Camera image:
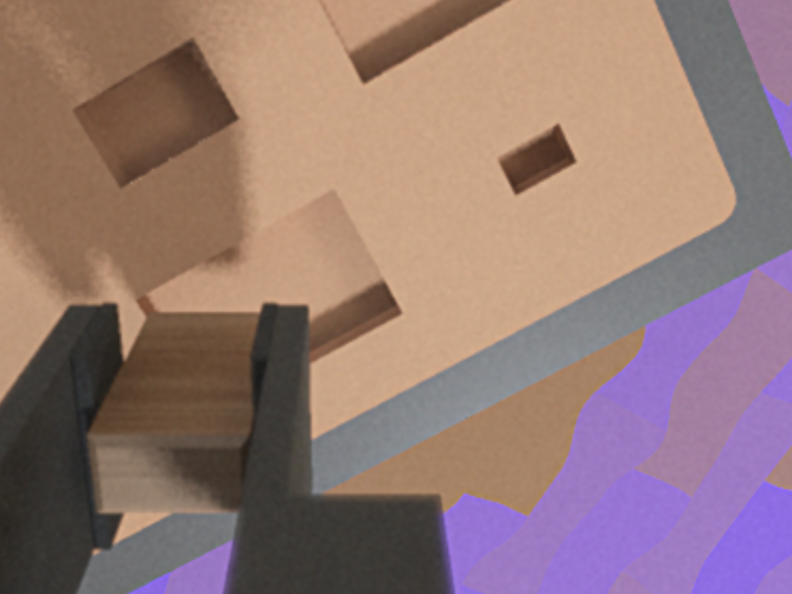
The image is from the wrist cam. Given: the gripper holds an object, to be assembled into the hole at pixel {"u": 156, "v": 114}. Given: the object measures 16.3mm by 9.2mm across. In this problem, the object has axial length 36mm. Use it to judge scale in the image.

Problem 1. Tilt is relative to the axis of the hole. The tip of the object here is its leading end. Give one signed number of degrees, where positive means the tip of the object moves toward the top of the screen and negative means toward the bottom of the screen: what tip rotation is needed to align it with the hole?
-7

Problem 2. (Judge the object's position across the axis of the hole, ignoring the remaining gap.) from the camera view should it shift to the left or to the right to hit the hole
to the left

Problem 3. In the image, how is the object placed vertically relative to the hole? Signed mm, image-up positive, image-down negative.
-28.5 mm

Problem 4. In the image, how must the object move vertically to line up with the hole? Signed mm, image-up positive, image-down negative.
+28.5 mm

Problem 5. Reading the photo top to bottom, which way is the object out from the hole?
Toward the bottom

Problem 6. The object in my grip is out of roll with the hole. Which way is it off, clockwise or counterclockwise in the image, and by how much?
Clockwise, by 29°.
